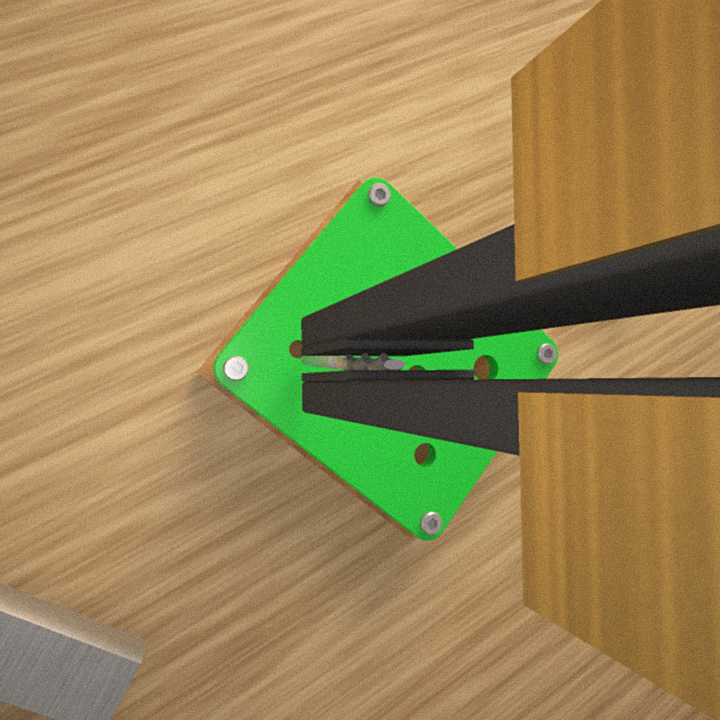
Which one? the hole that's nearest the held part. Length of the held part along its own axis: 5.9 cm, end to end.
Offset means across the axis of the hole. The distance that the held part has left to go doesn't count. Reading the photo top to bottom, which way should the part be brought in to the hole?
Toward the top
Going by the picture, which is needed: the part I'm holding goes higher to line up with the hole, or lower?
higher
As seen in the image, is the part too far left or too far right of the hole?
Too far right
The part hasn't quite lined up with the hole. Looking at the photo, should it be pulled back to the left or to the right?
It should be pulled back to the left.
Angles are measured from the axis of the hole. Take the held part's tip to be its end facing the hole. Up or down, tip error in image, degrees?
Up 2°
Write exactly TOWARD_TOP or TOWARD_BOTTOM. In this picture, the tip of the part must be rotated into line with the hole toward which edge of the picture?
TOWARD_BOTTOM
